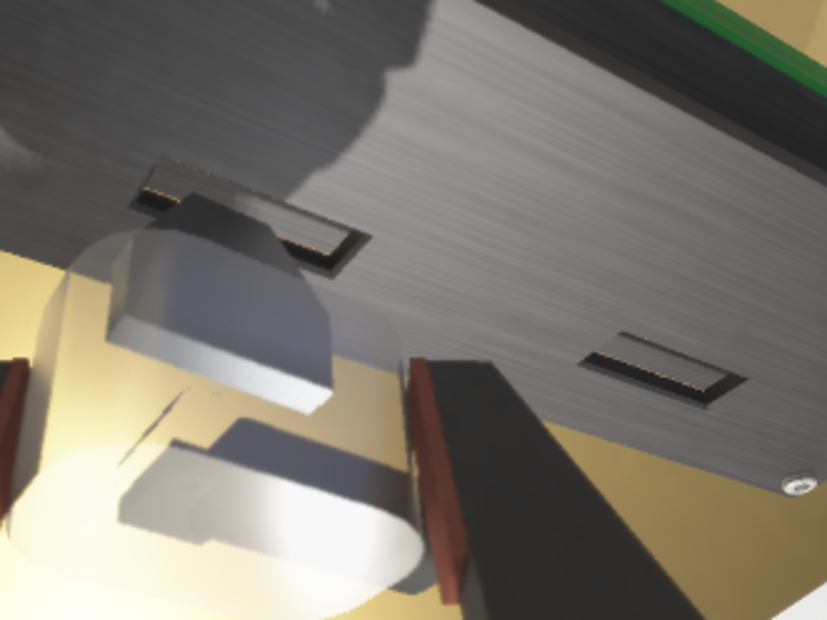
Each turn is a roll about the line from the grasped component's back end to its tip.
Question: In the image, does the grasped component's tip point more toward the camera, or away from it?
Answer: away

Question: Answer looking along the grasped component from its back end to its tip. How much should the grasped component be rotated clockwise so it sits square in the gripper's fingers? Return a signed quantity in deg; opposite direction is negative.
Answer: -31

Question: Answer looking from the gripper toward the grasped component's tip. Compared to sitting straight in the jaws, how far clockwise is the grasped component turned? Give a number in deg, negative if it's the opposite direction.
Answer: +31
